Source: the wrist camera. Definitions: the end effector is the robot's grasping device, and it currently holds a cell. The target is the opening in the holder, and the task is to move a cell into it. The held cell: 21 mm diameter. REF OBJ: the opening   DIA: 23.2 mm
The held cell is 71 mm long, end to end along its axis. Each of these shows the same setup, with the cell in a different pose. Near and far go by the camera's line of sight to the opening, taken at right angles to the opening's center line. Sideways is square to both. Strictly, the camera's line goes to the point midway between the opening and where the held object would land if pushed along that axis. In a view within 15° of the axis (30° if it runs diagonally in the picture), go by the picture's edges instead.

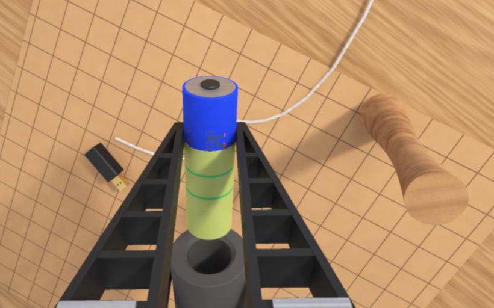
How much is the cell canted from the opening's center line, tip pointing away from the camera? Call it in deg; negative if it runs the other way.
-2
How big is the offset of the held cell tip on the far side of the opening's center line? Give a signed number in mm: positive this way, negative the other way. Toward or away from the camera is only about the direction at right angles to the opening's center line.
-4.1
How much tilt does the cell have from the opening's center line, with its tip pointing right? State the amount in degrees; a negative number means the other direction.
-2
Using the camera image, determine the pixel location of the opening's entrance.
(209, 252)

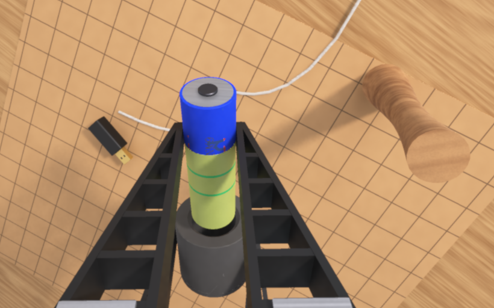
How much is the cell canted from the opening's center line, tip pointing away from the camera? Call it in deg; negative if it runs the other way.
5
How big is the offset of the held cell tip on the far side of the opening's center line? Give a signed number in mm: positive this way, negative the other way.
-8.3
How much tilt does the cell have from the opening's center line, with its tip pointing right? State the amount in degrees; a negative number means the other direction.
1
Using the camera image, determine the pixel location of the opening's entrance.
(213, 216)

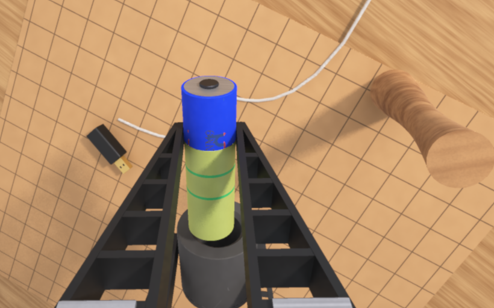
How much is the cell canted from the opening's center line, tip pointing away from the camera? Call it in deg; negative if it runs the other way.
-2
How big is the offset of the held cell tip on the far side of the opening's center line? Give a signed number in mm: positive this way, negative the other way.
-6.4
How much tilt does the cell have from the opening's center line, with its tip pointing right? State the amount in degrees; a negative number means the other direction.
0
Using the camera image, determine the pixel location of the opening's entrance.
(217, 226)

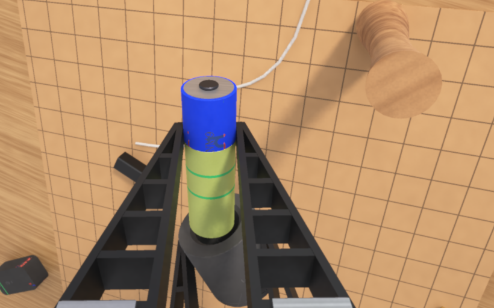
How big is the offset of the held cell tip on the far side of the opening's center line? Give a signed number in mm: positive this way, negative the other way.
-4.5
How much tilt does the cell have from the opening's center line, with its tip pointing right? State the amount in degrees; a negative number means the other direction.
-20
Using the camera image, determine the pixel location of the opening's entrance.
(215, 222)

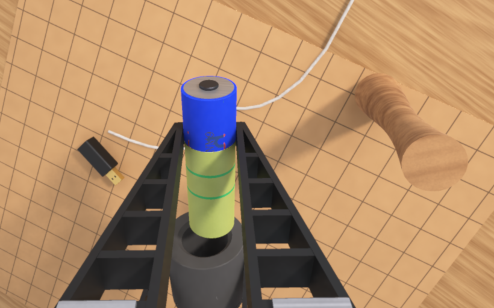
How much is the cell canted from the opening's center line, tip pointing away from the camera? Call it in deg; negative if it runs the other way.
1
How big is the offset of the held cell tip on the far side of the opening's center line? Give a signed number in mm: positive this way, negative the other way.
-3.9
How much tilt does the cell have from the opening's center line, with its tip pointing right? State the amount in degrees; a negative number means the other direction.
-2
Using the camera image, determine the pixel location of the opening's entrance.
(204, 235)

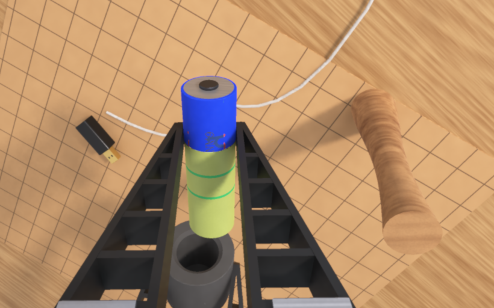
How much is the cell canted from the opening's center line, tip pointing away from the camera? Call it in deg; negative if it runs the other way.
-10
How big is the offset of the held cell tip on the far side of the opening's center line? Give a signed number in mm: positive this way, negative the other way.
-6.2
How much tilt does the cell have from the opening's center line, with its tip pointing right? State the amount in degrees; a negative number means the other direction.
3
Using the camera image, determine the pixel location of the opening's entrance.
(197, 250)
